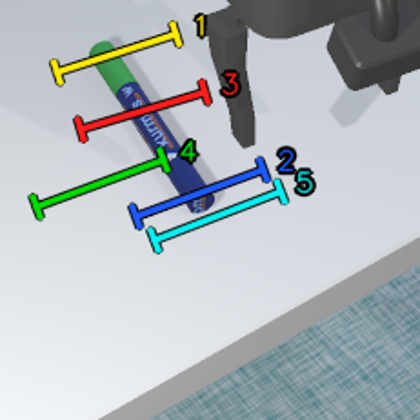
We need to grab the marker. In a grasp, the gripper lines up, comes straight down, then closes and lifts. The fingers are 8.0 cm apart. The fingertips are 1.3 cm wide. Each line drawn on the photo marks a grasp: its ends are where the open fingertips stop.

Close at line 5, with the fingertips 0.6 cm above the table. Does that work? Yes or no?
No
